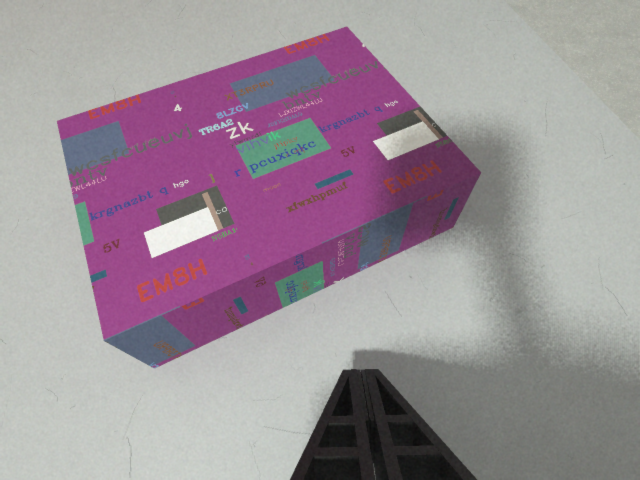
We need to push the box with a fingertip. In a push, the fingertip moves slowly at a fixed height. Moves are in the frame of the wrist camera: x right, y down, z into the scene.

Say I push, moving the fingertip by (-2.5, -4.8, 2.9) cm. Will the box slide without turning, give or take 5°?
Yes.

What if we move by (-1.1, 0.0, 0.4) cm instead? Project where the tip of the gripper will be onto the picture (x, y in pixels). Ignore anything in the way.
(327, 382)

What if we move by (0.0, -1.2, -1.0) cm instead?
(364, 360)
